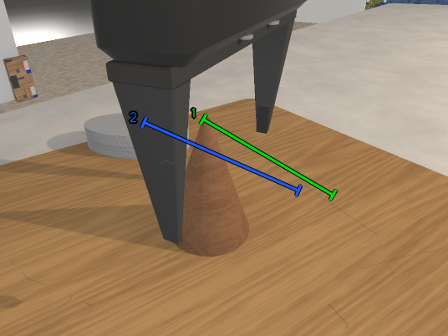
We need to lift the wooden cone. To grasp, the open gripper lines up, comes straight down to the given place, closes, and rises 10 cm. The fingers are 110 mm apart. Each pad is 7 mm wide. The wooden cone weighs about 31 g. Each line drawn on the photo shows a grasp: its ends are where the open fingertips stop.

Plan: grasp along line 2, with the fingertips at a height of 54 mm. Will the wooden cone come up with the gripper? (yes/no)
yes
